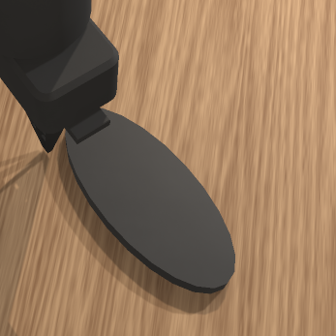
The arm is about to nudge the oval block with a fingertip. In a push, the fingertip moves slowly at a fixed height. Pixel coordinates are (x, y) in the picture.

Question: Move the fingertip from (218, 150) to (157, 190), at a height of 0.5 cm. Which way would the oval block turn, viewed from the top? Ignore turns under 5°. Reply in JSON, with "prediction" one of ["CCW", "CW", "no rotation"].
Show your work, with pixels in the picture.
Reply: In the picture, it goes mostly left.
The center of mass is at (146, 196).
The push's line passes through the center of mass.
Pushing left, through the center of mass, slides it with almost no turn.
Answer: {"prediction": "no rotation"}
